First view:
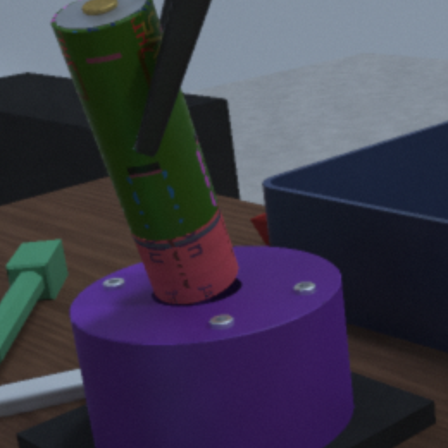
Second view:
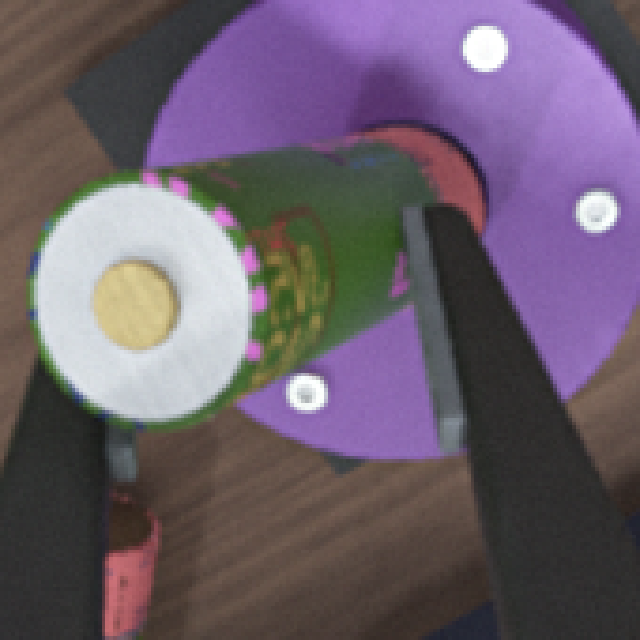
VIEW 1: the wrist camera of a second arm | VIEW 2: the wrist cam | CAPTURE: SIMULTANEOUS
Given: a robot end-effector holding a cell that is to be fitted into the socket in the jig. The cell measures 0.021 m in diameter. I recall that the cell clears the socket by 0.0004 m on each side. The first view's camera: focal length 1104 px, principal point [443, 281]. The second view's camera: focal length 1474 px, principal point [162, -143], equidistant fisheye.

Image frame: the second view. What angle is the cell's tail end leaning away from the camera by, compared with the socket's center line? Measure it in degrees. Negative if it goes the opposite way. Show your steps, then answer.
Tip at [400, 213]
50 mm back along its center line: [239, 270]
If it were straight, that would be at [372, 361]
The difference has a component of 57.4 px towards the camera
At about 10.33 px/mm, that's 57.4 / 10.33 = 5.6 mm
Its tail end leans asin(5.6 / 50) = 6° that way, so its tip points away from the camera
Answer: -6
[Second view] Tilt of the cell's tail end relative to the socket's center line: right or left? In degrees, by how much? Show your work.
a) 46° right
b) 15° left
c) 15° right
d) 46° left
Tip at [400, 213]
50 mm back along its center line: [239, 270]
If it were straight, that would be at [372, 361]
The difference has a component of 148.3 px left
At about 11.12 px/mm, that's 148.3 / 11.12 = 13.3 mm
Its tail end leans asin(13.3 / 50) = 15° that way, so its tip points right
Answer: b
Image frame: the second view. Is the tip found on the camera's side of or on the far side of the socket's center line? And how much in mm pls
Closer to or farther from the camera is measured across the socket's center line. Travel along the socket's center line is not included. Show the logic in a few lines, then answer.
The second view: tip at [400, 213], socket at [402, 205]
The first view: tip at [196, 278], socket at [197, 289]
Let g be the gap along the axis, d the offset away from the second view's camera, and s the offset to the right in the second view
s ≈ 0.0 mm
In the second view it looks 1.0 mm out along the axis: 0.27 g + 0.96 d = 1.0
In the first view it looks 2.8 mm out along the axis: 0.94 g - 0.06 d + 0.33 s = 2.8
Solving: g = 3.0 mm, d = 0.2 mm
Answer: 0.2 mm to the far side
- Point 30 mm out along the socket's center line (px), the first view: [179, 170]
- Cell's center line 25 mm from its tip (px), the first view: [165, 192]
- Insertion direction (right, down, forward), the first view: [0.06, 0.93, 0.35]
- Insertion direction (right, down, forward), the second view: [0.20, -0.03, 0.98]
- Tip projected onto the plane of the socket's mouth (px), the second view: [402, 206]
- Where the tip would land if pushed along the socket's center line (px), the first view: [198, 289]
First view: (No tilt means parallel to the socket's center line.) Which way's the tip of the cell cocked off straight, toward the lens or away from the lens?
Away
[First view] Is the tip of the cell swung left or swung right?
It's swung right.
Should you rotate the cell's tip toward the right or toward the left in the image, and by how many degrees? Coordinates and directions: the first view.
Toward the left, 9°
